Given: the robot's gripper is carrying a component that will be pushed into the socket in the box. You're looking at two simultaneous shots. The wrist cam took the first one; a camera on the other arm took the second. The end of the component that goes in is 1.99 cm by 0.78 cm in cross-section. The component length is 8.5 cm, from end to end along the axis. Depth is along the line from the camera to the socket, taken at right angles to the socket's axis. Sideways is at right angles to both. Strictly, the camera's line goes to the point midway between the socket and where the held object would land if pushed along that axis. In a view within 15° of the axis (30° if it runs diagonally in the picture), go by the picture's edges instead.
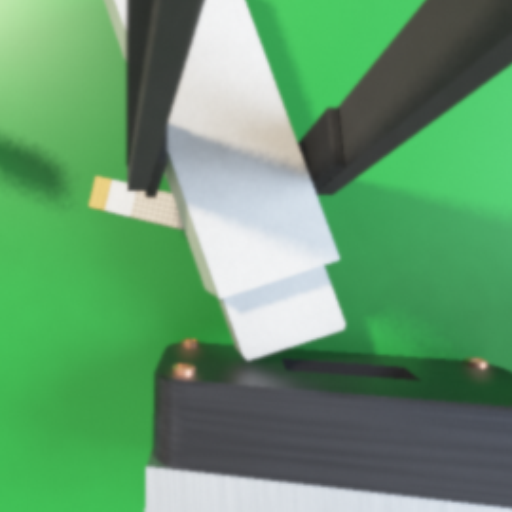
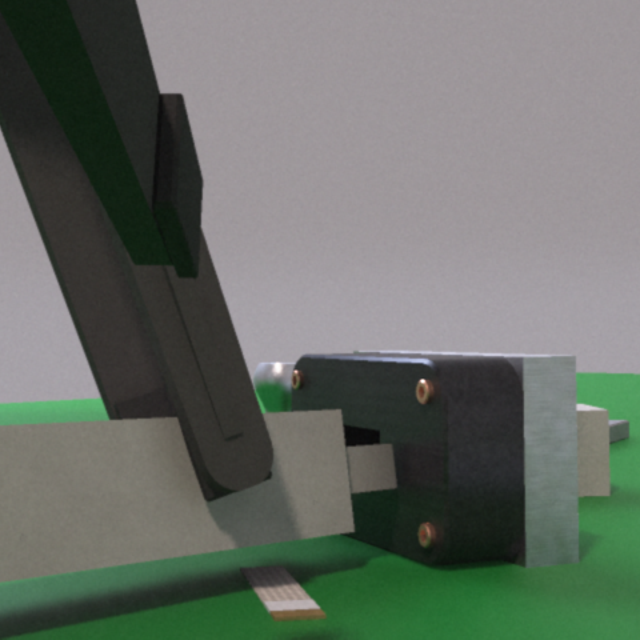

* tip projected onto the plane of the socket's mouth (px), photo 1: (290, 362)
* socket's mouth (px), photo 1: (346, 368)
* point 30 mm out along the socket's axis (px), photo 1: (349, 210)
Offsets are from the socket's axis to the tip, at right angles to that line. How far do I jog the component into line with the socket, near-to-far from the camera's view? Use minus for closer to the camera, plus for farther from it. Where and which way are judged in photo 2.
+9.7 mm
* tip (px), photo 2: (356, 470)
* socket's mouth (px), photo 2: (353, 453)
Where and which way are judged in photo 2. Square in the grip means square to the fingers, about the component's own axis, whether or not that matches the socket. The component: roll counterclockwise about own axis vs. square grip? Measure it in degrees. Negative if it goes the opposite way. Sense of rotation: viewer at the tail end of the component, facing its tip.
-3
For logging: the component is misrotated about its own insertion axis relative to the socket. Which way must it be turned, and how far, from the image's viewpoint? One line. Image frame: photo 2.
clockwise 9 degrees
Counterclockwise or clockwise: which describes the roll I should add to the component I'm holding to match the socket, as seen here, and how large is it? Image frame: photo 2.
Clockwise, 9°.
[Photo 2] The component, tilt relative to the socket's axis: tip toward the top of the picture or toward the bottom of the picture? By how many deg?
up, 1°
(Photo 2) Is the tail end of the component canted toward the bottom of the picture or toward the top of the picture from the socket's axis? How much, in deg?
down, 1°
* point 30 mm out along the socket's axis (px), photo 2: (203, 461)
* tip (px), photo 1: (290, 341)
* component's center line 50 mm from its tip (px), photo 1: (204, 103)
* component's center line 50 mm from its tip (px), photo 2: (129, 491)
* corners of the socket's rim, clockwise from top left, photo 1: (280, 358), (404, 366), (421, 380), (286, 370)
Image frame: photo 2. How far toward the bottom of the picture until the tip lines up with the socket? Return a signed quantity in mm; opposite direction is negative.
-3.0
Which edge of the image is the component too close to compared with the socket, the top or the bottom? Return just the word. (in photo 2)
bottom
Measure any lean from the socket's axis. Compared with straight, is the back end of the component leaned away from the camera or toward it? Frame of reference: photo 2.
Toward the camera
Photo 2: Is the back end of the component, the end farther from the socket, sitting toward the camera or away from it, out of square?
Toward the camera
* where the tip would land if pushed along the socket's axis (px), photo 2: (376, 468)
